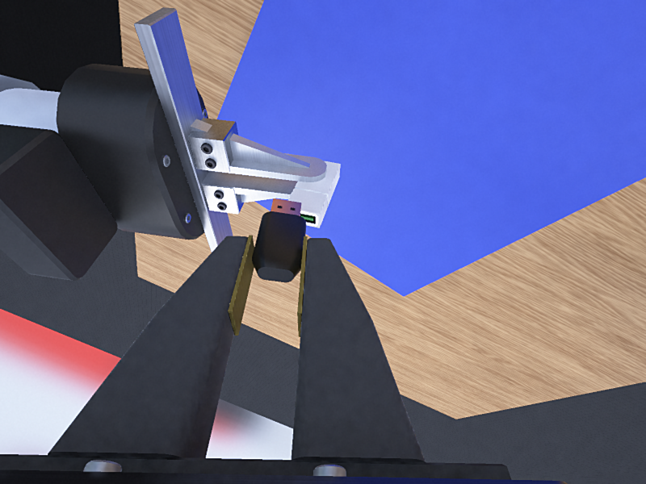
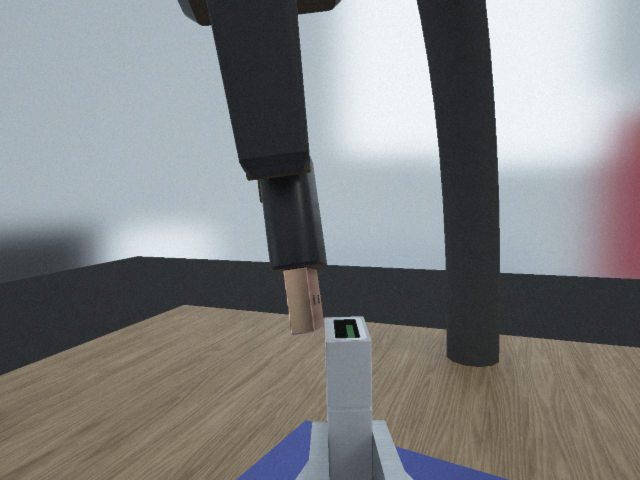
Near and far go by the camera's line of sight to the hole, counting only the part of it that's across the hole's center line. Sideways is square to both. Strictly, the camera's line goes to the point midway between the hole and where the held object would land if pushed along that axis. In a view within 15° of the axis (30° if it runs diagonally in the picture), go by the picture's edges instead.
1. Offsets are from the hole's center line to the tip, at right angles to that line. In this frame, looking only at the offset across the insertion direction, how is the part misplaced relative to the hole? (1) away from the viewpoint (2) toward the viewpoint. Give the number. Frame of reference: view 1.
2
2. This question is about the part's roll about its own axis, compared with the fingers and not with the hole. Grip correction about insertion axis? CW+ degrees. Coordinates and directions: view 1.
-9.3°
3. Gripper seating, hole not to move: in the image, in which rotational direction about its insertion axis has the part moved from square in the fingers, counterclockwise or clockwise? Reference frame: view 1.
Clockwise
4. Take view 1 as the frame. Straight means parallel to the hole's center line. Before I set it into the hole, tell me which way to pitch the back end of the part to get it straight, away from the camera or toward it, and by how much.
Away from the camera by 11.1°
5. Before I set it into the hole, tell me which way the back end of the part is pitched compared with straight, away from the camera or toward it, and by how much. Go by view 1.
Toward the camera by 11.1°
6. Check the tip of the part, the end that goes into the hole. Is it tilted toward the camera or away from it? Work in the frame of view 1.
Away from it
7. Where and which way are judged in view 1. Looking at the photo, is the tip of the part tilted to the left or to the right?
To the left.
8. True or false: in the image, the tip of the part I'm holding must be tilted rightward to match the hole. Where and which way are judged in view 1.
True
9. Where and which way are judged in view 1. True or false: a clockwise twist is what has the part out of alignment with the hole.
True
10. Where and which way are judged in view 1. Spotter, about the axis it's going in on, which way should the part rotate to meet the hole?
Counterclockwise
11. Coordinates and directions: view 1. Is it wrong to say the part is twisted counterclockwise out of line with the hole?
Yes
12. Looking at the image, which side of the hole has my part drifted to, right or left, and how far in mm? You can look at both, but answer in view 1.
Left, 8.3 mm
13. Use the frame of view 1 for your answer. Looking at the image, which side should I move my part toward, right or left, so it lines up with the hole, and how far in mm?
Right, 8.3 mm
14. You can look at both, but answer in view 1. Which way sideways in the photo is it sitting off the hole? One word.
left
